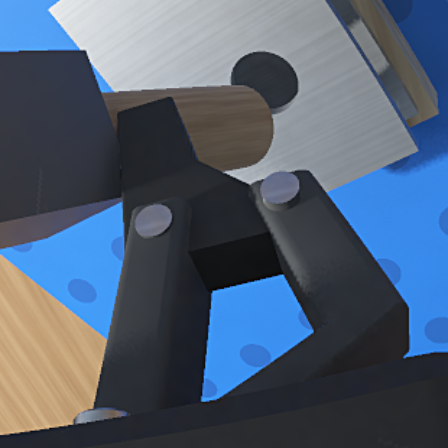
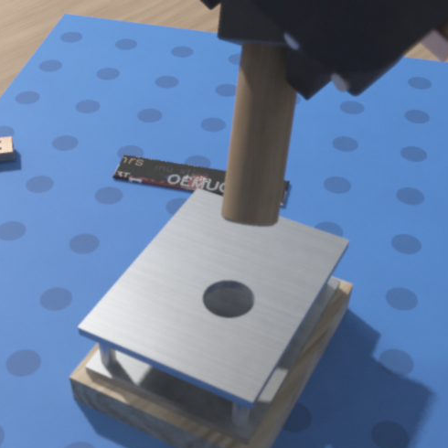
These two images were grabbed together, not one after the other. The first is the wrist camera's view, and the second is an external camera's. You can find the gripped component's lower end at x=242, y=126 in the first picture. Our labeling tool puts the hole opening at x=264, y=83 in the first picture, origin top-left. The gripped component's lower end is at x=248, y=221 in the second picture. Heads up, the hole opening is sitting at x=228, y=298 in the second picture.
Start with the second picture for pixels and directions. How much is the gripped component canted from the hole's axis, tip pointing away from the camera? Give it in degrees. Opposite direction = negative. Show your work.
If it were straight, the gripped component would be seen about 50° from end-on
It's seen about 81° from end-on
Its tail end leans 81 - 50 = 31° further from the camera, so its tip points nearer to the camera
Answer: -31

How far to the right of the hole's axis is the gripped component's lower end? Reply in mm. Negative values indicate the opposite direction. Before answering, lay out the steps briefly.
Tip at x=248, y=221, hole at x=228, y=298
Gap along the axis ≈ 29.9 mm
Pushed straight in, it lands at x=243, y=295
Its miss has a component of 14.2 px to the right
Scale that way ≈ 3.21 px/mm
Offset = 14.2 / 3.21 = 4.4 mm
Answer: 4.4

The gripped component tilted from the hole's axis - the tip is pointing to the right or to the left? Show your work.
Tip at x=248, y=221
30 mm back along its center line: x=264, y=109
If it were straight, that would be at x=256, y=127
The difference has a component of 7.5 px to the right
At about 3.9 px/mm, that's 7.5 / 3.9 = 1.9 mm
Its tail end leans asin(1.9 / 30) = 4° that way, so its tip points to the left
Answer: left

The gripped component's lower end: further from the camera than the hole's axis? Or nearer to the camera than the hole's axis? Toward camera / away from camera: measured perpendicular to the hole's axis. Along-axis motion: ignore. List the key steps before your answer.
The second picture: tip at x=248, y=221, hole at x=228, y=298
The first picture: tip at x=242, y=126, hole at x=264, y=83
Let g be the gap along the axis, d the offset away from the second picture's camera, and s the offset to the right in the second picture
s ≈ 4.4 mm
In the second picture it looks 21.8 mm out along the axis: 0.69 g + 0.72 d - 0.01 s = 21.8
In the first picture it looks -0.8 mm across the axis (right is positive): -0.98 d + 0.19 s = -0.8
Solving: g = 29.9 mm, d = 1.7 mm
Answer: further
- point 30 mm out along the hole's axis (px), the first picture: x=237, y=146
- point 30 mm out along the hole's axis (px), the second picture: x=232, y=224
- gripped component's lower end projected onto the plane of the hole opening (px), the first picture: x=268, y=65
